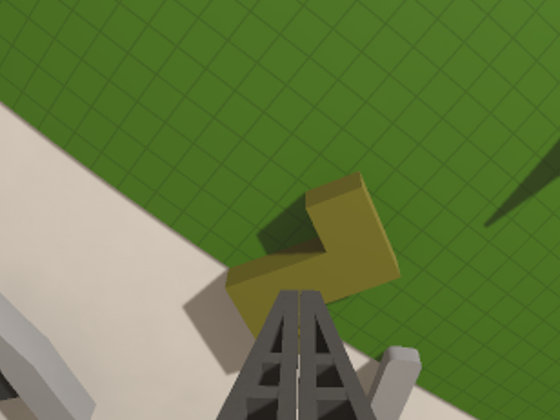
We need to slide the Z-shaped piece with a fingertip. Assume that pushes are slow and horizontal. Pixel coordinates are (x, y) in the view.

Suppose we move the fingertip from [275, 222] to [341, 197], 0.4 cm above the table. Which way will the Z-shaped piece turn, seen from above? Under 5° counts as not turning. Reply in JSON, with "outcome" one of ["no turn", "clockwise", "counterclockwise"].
{"outcome": "clockwise"}
